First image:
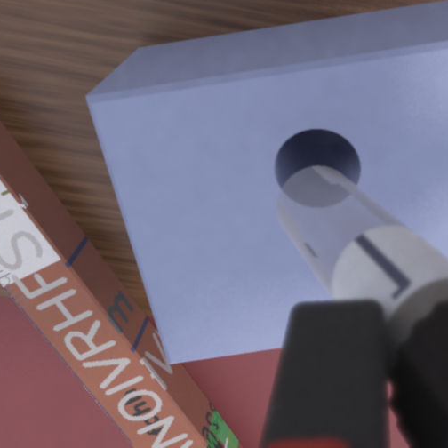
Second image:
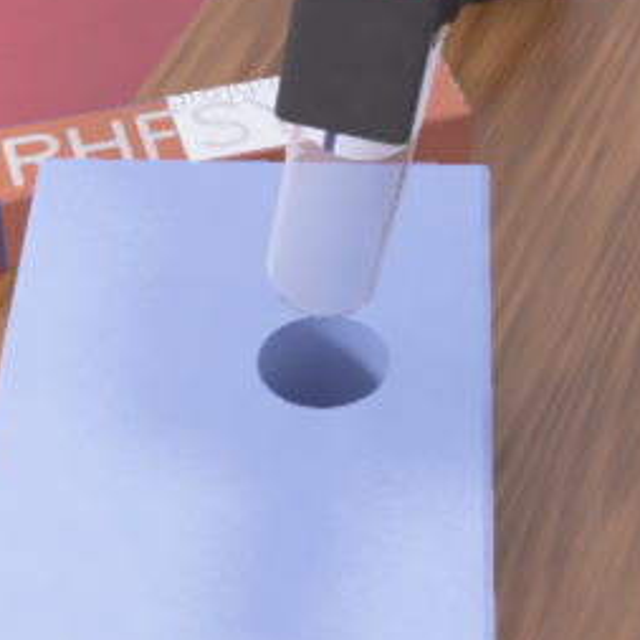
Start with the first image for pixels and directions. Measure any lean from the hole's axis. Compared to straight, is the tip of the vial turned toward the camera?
No
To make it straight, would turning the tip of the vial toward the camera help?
Yes
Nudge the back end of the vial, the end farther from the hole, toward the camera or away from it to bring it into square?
Away from it
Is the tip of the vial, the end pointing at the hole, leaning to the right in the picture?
No
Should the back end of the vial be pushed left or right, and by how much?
Left, 15°
